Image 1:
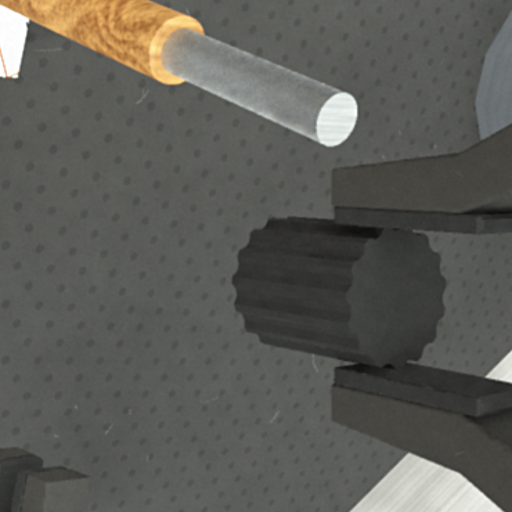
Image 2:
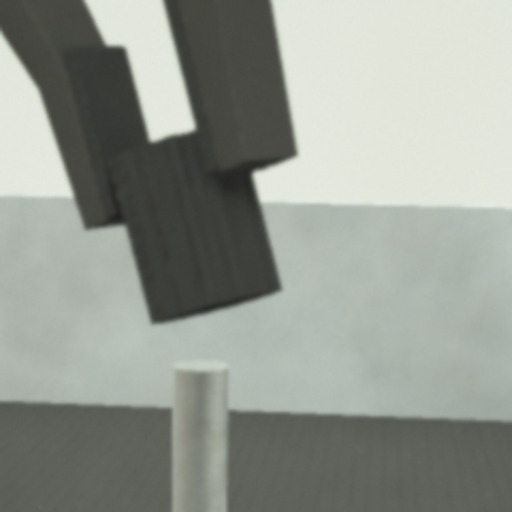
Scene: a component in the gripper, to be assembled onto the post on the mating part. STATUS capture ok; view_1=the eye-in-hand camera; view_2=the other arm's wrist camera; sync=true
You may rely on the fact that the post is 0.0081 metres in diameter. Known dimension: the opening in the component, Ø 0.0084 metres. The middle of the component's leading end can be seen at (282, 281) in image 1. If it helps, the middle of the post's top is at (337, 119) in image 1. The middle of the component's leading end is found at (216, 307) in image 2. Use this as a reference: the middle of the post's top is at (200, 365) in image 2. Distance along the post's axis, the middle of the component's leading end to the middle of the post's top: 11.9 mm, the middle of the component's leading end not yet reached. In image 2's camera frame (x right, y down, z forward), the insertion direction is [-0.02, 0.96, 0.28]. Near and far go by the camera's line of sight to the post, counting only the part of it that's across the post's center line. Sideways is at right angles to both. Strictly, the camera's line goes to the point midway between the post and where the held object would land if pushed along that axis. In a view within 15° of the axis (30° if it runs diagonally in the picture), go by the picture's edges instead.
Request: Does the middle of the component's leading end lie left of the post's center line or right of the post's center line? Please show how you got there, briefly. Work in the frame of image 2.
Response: Leading end at (216, 307), post at (200, 365)
Gap along the axis ≈ 11.9 mm
Pushed straight on, it lands at (215, 400)
Its miss has a component of 15.0 px right
Scale that way ≈ 7.29 px/mm
Offset = 15.0 / 7.29 = 2.1 mm
Answer: Right
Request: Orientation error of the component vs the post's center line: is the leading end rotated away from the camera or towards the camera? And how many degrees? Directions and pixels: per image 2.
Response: 12° towards
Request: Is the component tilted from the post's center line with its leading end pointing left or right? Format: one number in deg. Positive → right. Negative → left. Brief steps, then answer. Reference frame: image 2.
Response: Leading end at (216, 307)
20 mm back along its center line: (176, 150)
If it were straight, that would be at (219, 143)
The difference has a component of 43.0 px left
At about 8.13 px/mm, that's 43.0 / 8.13 = 5.3 mm
Its tail end leans asin(5.3 / 20) = 15° that way, so its leading end points right
Answer: 15
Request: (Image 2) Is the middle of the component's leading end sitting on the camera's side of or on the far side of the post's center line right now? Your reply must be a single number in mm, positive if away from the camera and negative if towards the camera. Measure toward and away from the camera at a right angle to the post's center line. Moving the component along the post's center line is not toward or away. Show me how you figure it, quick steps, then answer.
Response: Image 2: leading end at (216, 307), post at (200, 365)
Image 1: leading end at (282, 281), post at (337, 119)
Let g be the gap along the axis, d the offset away from image 2's camera, and s the offset to the right in image 2
s ≈ 2.1 mm
In image 2 it looks 7.3 mm out along the axis: 0.98 g + 0.18 d = 7.3
In image 1 it looks 22.4 mm across the axis (down is positive): -0.86 d + 0.51 s = 22.4
Solving: g = 12.0 mm, d = -24.8 mm
Answer: -24.8
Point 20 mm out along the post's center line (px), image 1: (443, 165)
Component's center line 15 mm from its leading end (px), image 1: (364, 292)
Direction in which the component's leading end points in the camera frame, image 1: [-0.59, 0.00, 0.81]
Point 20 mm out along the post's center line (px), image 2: (202, 226)
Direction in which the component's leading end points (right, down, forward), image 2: [0.25, 0.96, 0.09]
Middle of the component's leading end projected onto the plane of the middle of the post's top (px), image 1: (225, 246)
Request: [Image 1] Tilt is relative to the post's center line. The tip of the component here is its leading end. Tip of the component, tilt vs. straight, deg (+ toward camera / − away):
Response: -9°
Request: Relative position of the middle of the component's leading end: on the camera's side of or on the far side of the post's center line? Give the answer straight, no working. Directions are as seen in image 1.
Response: Camera's side
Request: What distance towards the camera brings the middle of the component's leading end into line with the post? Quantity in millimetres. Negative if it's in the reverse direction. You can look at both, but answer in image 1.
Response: -8.8
